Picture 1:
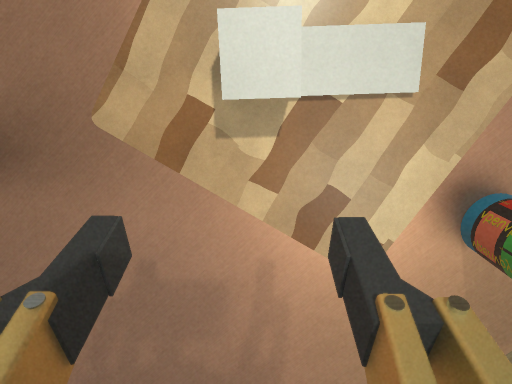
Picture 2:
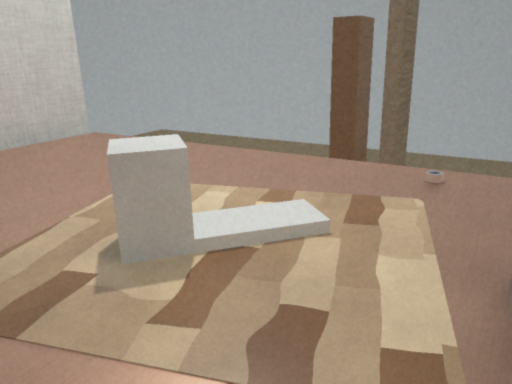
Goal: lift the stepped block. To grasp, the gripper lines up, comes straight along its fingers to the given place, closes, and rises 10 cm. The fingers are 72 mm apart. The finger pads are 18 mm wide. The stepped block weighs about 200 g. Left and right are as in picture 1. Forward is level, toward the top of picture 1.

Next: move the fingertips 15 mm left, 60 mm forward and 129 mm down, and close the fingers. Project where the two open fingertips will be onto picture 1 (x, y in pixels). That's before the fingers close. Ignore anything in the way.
(168, 75) and (273, 75)

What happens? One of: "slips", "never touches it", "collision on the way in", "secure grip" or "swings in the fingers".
collision on the way in

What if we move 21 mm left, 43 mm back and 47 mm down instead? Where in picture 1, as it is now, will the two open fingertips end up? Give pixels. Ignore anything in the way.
(130, 273) and (266, 274)

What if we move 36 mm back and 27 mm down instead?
(158, 282) and (313, 283)

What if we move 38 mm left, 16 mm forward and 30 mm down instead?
(62, 171) and (229, 172)

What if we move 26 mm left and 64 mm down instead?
(124, 186) and (257, 186)
